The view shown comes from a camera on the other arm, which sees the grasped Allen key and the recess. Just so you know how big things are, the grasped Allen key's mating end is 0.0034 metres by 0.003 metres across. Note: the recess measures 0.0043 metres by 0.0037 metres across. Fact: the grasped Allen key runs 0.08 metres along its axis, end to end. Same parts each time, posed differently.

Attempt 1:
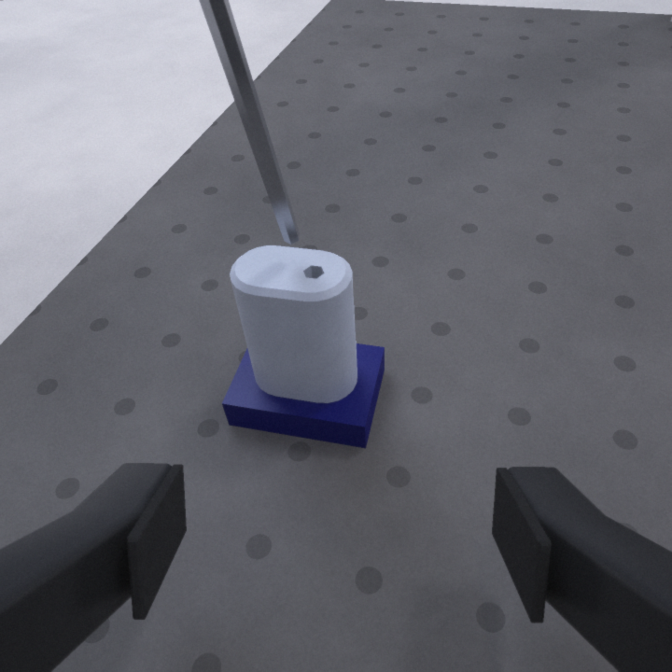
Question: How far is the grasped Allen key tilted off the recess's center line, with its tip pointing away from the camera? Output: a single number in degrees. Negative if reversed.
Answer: 18
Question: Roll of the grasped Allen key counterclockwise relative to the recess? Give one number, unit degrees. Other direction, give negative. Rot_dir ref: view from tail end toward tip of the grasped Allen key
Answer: -20
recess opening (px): [313, 272]
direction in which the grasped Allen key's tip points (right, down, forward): [0.11, 0.42, 0.90]
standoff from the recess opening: 5.5 mm

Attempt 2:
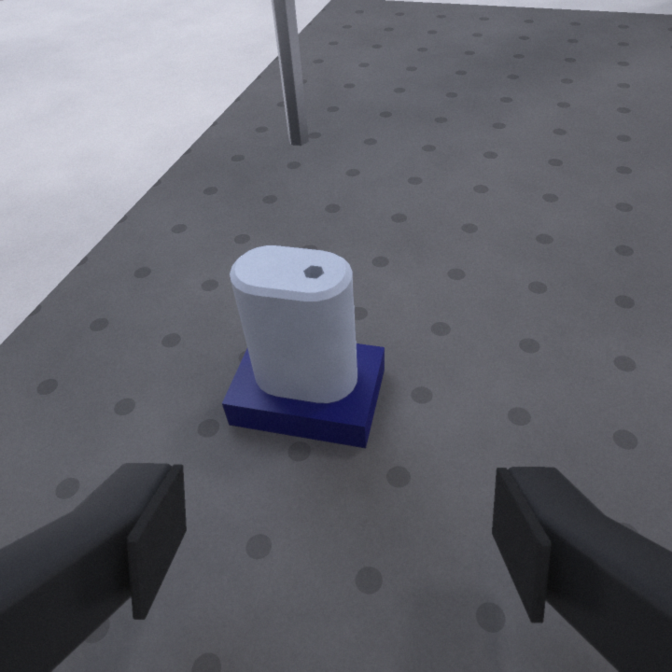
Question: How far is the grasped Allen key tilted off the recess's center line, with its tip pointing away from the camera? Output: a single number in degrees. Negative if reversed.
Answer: 0
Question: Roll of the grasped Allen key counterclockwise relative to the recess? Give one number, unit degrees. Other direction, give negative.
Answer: 0
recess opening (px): [313, 272]
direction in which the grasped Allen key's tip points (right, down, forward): [0.05, 0.70, 0.72]
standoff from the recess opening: 28.0 mm

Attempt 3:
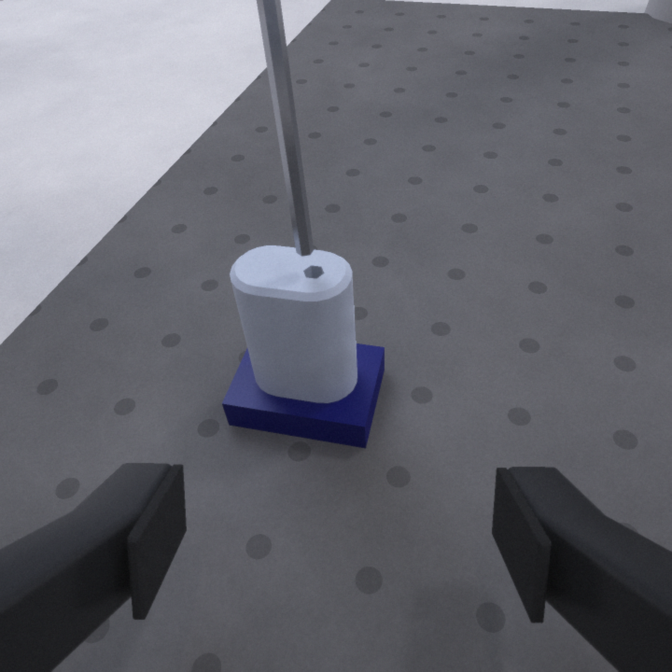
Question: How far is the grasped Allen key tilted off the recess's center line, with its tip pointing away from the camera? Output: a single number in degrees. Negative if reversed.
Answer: -4
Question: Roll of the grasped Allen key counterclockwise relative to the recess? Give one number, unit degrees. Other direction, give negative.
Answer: 23
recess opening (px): [313, 272]
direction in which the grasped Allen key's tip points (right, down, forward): [0.08, 0.74, 0.67]
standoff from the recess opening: 4.9 mm

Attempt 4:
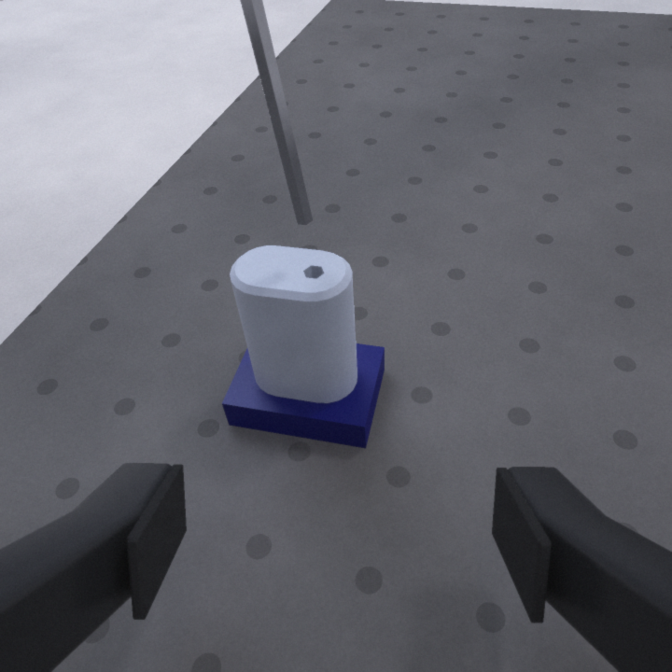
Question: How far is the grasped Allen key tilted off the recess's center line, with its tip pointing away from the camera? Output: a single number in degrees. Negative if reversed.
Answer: 3
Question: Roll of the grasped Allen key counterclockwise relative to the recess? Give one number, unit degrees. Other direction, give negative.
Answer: -4
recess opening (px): [313, 272]
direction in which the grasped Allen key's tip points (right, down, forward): [0.14, 0.65, 0.75]
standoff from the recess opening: 10.5 mm

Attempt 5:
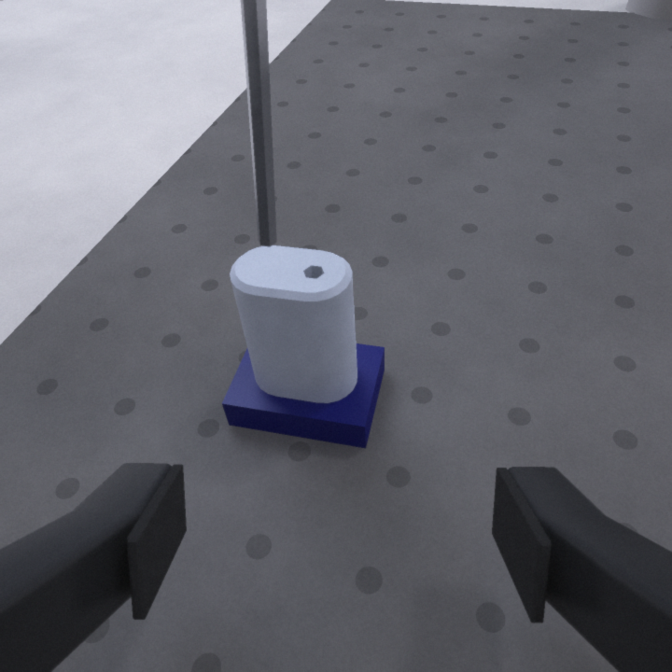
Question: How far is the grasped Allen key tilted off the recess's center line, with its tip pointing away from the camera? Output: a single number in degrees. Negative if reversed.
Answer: 3
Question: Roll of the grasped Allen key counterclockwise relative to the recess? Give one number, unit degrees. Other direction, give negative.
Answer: 3
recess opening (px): [313, 272]
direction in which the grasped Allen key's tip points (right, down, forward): [-0.05, 0.67, 0.74]
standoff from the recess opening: 12.5 mm

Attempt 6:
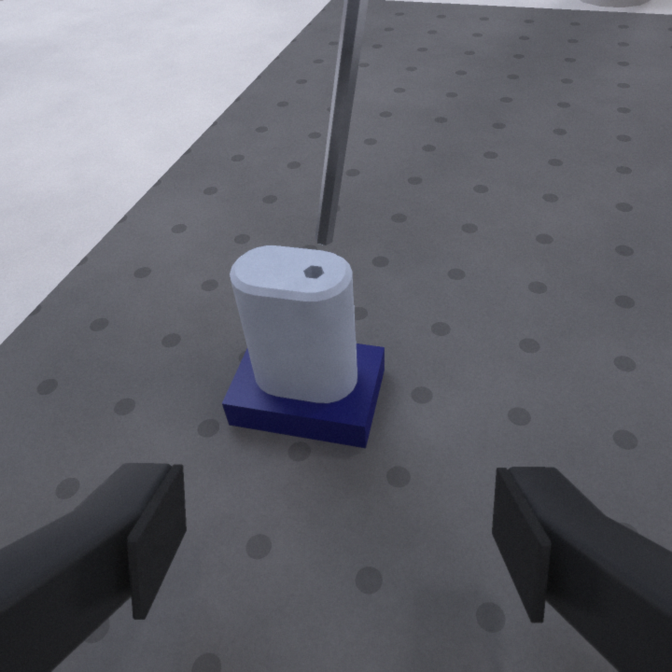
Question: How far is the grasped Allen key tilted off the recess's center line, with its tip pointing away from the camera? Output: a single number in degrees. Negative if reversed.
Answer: -1
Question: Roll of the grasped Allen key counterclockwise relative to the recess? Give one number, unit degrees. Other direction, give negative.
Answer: -2
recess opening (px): [313, 272]
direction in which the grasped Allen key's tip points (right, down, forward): [-0.13, 0.72, 0.68]
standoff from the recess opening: 8.1 mm

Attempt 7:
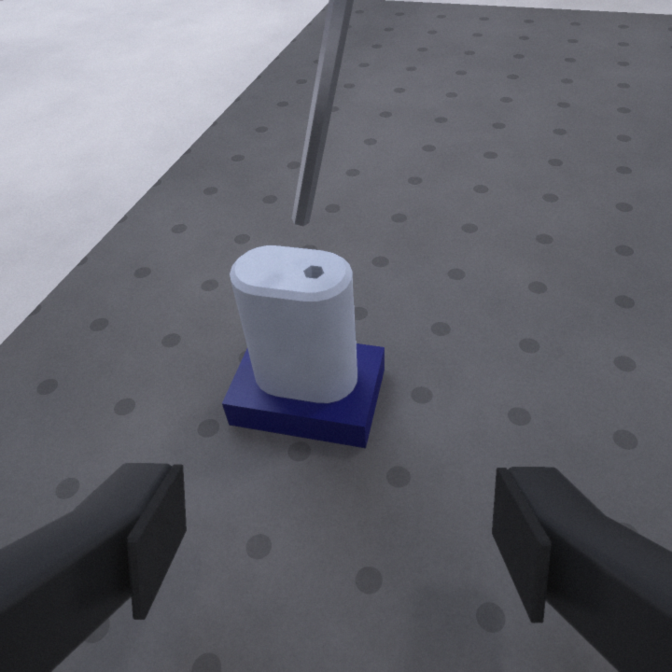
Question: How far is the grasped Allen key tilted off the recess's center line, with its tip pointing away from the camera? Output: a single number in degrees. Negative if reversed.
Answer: 4
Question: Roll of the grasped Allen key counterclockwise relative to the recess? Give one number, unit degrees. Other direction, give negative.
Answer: 5
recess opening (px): [313, 272]
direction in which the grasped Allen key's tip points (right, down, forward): [-0.20, 0.66, 0.73]
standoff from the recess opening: 10.5 mm

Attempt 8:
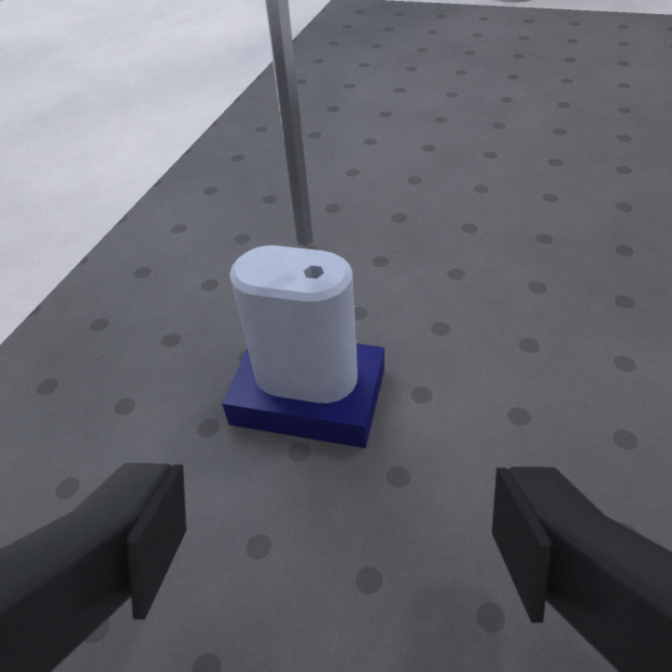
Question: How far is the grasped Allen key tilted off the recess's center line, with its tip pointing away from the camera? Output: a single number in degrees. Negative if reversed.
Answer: 4
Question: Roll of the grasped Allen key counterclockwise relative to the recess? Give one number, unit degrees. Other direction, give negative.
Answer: -4
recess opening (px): [313, 272]
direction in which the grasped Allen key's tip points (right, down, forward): [0.04, 0.64, 0.76]
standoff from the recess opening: 7.0 mm
